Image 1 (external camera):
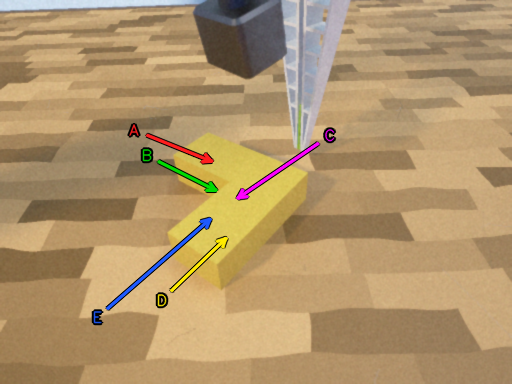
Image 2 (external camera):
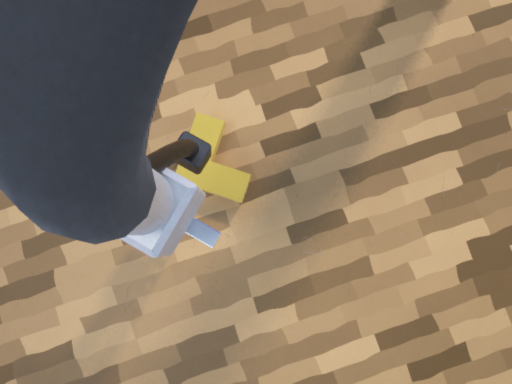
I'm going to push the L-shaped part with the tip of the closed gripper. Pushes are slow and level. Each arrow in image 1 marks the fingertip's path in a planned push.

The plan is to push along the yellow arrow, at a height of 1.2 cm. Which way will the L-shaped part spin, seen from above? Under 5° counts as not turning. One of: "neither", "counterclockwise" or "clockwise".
counterclockwise
